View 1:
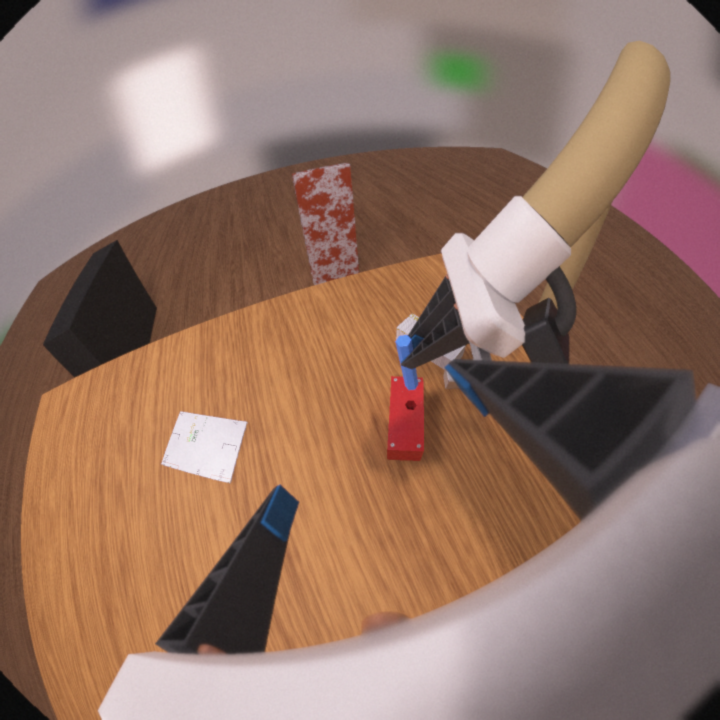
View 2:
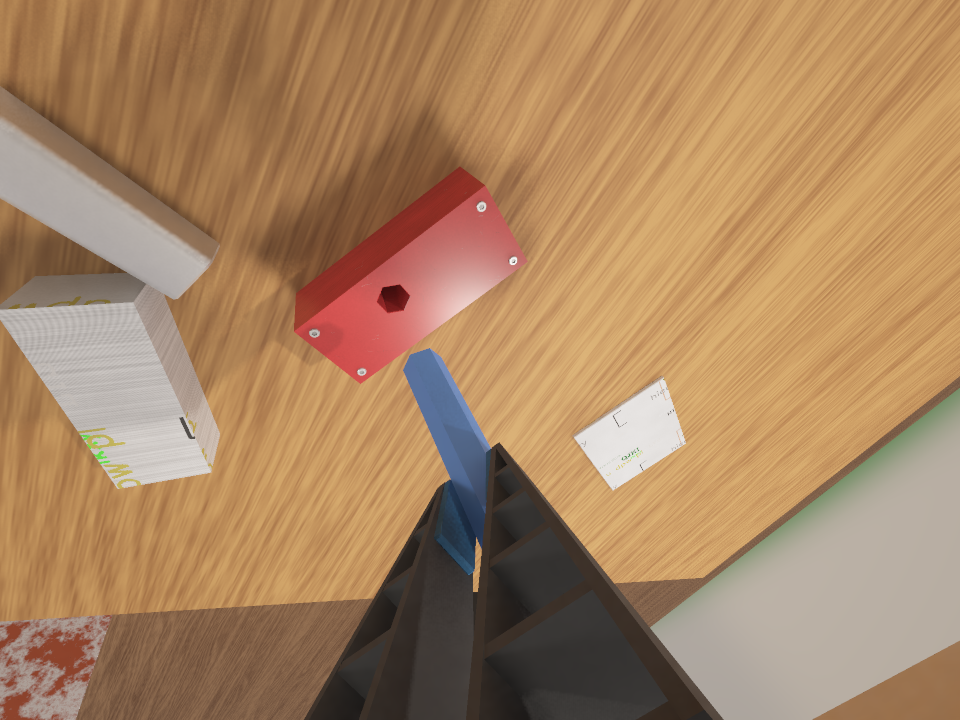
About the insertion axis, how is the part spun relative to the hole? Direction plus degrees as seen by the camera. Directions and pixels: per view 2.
CCW 4°
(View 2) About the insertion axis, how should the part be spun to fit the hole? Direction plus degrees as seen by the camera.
CW 4°
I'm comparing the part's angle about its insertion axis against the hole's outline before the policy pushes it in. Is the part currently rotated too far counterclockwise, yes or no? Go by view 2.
Yes.
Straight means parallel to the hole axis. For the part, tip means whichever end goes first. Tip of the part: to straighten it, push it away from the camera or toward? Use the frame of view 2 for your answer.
Away
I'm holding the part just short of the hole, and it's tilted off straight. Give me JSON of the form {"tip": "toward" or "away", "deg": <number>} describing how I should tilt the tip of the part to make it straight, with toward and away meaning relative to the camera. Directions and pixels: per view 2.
{"tip": "away", "deg": 9}
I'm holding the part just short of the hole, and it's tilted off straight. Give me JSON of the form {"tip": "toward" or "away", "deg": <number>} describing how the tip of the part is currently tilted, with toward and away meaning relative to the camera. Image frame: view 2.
{"tip": "toward", "deg": 9}
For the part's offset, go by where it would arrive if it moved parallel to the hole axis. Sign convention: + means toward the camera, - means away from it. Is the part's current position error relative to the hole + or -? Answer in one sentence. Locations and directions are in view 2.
The error is -.
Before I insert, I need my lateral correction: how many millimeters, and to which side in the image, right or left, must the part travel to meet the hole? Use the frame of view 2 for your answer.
2.1 mm, left
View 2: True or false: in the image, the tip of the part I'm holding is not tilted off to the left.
False
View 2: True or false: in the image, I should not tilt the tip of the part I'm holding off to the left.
True
